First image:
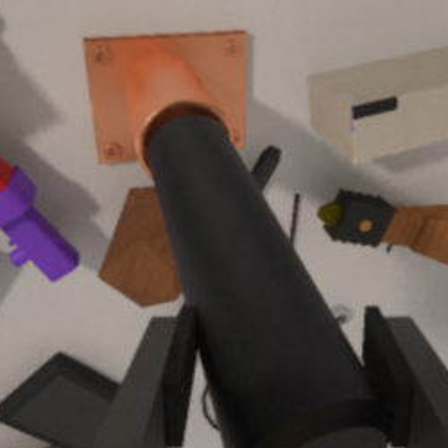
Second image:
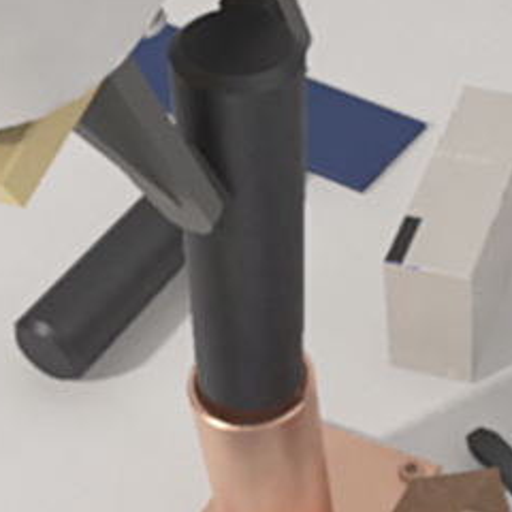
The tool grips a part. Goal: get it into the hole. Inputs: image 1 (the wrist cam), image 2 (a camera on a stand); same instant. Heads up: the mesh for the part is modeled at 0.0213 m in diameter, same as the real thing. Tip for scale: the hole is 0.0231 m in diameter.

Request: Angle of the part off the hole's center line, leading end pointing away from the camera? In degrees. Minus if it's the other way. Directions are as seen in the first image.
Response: -5.7

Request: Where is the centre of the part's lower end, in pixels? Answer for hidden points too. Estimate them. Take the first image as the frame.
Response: (188, 148)

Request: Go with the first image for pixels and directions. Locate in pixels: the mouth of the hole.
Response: (187, 147)

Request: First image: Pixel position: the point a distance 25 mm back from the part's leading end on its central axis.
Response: (211, 205)

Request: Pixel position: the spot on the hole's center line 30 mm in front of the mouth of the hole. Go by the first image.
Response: (212, 205)

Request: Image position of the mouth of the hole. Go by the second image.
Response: (250, 378)

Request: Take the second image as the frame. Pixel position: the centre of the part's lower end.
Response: (250, 375)

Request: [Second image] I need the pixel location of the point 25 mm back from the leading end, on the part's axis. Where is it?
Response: (246, 289)

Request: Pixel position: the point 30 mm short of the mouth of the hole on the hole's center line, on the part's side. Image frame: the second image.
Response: (230, 271)

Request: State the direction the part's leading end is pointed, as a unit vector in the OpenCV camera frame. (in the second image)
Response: [-0.09, 0.64, 0.76]

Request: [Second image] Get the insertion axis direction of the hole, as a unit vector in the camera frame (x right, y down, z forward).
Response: [0.01, 0.66, 0.75]

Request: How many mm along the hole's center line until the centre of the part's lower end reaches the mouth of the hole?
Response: 1 mm

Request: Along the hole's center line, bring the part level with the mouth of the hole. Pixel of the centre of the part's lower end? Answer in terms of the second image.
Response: (250, 378)

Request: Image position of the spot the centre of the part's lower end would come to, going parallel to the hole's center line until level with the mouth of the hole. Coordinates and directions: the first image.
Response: (187, 147)

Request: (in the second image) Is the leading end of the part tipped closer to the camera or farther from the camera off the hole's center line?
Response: farther
